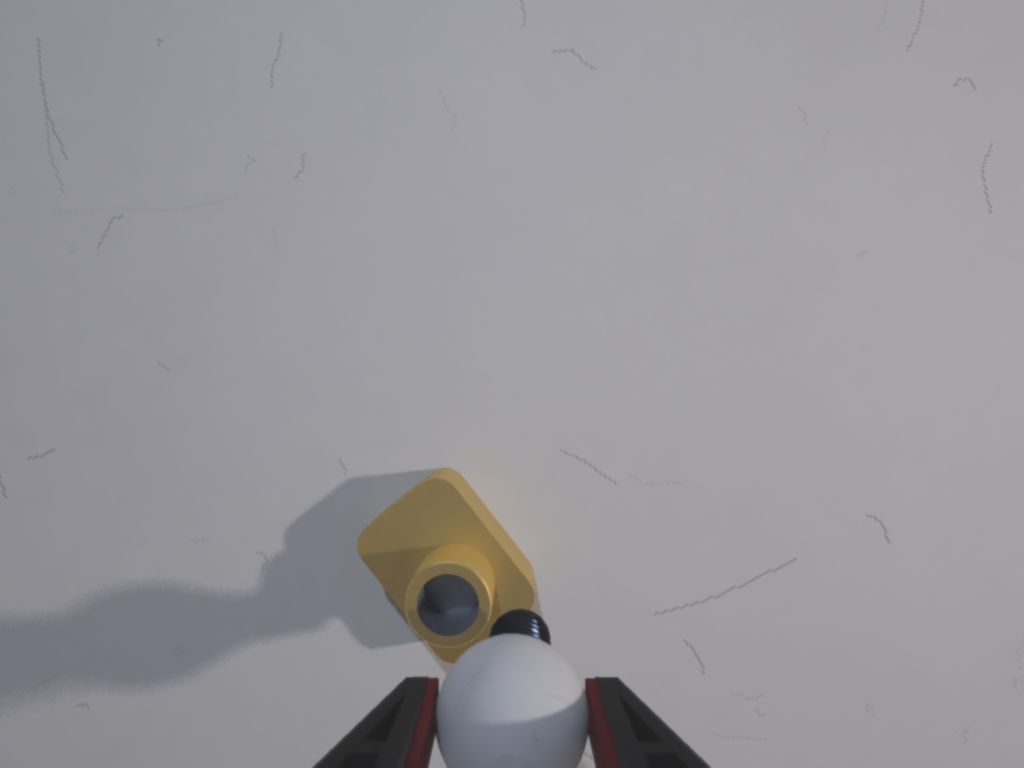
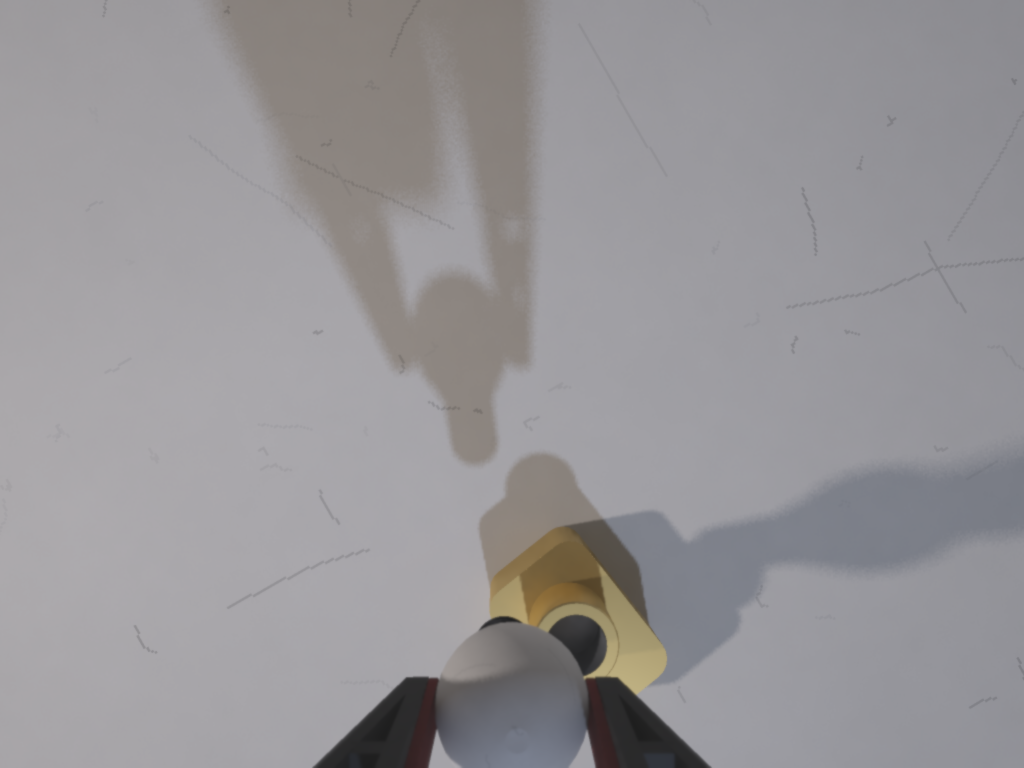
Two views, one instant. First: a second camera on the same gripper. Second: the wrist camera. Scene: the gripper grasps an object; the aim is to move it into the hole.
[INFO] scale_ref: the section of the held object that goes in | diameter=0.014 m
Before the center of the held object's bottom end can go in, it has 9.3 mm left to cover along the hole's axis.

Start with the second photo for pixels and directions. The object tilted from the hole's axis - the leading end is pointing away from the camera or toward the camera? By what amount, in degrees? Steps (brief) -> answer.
If it were straight, the object would be seen about 21° from end-on
It's seen about 19° from end-on
Its back end leans 21 - 19 = 2° toward the camera, so its leading end points away from the camera
=> Away, 2°

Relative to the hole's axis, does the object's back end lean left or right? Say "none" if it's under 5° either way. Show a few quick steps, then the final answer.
Leading end at (503,645)
30 mm back along its center line: (511,702)
If it were straight, that would be at (504,711)
The difference has a component of 8.1 px right
At about 5.62 px/mm, that's 8.1 / 5.62 = 1.4 mm
Its back end leans asin(1.4 / 30) = 3° that way, so its leading end points left
=> none

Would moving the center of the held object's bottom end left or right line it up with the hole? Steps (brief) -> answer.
Leading end at (503,645), hole at (576,646)
Gap along the axis ≈ 9.3 mm
Pushed straight in, it lands at (503,630)
Its miss has a component of 69.3 px left
Scale that way ≈ 4.18 px/mm
Offset = 69.3 / 4.18 = 16.6 mm
=> Right

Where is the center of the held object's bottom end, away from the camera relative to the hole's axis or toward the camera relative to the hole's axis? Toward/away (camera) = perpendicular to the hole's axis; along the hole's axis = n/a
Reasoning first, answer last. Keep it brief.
The second photo: leading end at (503,645), hole at (576,646)
The first photo: leading end at (520,637), hole at (447,605)
Let g be the gap along the axis, d the offset away from the second photo's camera, and s the offset to the right in the second photo
s ≈ -16.6 mm
In the second photo it looks -4.7 mm out along the axis: 0.38 g + 0.92 d + 0.12 s = -4.7
In the first photo it looks 1.5 mm out along the axis: 0.36 g - 0.82 d + 0.44 s = 1.5
Solving: g = 9.1 mm, d = -6.7 mm
=> Toward

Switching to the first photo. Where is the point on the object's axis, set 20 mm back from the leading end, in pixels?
(515,684)

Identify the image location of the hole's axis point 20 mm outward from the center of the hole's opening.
(436,639)

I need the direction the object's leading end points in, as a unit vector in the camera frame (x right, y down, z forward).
[0.06, -0.07, 1.00]

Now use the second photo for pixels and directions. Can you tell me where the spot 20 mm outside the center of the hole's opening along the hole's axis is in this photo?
(587,683)

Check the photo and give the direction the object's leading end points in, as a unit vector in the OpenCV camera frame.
[-0.06, 0.07, 1.00]

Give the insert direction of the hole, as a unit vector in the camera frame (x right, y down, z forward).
[-0.02, 0.02, 1.00]

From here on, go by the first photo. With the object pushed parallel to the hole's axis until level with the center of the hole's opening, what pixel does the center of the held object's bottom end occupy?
(520,621)

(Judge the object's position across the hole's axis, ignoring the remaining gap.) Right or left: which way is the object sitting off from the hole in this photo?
right

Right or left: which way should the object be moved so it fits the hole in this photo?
left

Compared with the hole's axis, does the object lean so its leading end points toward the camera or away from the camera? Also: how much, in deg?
Toward, 3°

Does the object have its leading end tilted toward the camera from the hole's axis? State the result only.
Yes
